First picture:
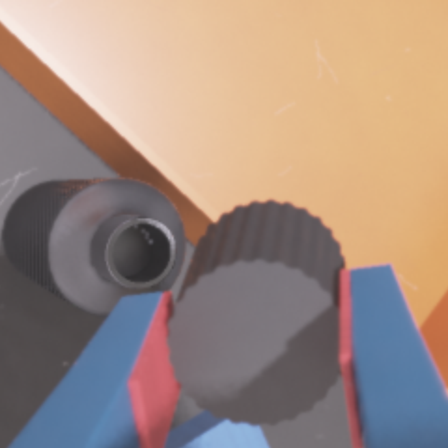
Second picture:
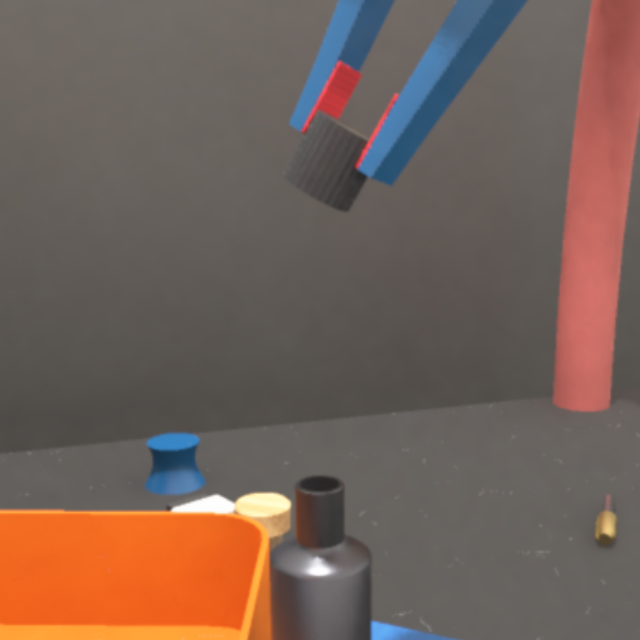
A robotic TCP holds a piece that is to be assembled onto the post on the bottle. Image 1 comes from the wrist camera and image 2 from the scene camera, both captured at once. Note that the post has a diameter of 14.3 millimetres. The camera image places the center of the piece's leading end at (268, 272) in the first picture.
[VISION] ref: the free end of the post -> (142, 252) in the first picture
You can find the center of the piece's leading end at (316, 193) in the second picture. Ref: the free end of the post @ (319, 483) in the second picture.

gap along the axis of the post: 83.1 mm
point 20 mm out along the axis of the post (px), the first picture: (166, 259)

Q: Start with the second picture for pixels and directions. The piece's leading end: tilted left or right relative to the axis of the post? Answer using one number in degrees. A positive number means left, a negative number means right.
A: +29.4
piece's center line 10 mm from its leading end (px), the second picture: (334, 160)
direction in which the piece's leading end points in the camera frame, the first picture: [-0.04, -0.19, 0.98]
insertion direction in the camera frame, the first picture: [-0.43, 0.12, 0.89]

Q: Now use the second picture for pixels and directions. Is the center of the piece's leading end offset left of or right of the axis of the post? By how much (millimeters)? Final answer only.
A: 0.0 mm

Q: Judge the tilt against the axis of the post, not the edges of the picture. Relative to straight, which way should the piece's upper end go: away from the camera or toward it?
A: Its upper end should go away from the camera.

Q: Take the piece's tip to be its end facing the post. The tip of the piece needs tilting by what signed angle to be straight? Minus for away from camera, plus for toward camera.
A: +5.4°
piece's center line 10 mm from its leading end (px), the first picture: (263, 307)
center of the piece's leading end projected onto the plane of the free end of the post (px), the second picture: (319, 488)
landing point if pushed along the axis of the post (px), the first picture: (129, 242)
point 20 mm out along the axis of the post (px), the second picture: (318, 417)

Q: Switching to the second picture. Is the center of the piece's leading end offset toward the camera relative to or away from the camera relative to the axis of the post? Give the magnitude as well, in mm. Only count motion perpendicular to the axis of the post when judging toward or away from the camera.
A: toward, 3.4 mm

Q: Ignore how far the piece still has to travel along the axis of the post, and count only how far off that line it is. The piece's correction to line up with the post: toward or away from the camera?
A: Away

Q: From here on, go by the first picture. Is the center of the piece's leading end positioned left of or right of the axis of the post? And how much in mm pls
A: left, 2.7 mm

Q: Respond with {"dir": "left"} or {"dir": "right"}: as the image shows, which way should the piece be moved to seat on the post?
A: {"dir": "right"}

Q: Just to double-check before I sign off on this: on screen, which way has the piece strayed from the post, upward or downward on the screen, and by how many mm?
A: Upward, 2.2 mm

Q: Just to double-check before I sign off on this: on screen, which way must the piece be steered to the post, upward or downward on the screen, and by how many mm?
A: Downward, 2.2 mm
